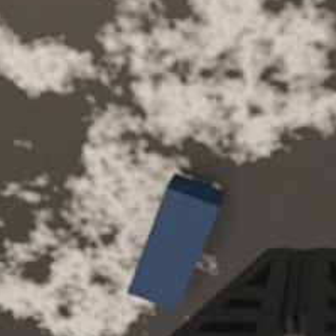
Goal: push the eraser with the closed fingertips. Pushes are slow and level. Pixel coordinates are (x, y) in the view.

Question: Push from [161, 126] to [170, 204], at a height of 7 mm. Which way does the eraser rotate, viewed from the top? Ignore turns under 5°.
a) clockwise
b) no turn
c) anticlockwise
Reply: b
